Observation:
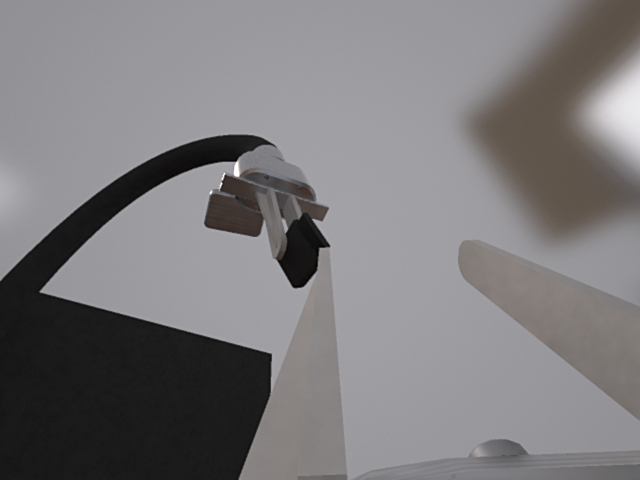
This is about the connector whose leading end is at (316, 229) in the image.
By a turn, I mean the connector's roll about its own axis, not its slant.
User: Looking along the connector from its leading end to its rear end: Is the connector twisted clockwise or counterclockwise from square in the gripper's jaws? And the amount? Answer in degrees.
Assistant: 28 degrees counterclockwise

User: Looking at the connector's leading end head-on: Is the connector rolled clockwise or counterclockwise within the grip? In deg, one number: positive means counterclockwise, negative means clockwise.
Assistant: 28

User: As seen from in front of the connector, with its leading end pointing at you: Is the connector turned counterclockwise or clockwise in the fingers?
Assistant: counterclockwise

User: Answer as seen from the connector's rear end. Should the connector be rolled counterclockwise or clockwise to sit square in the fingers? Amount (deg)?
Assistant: 28 degrees counterclockwise
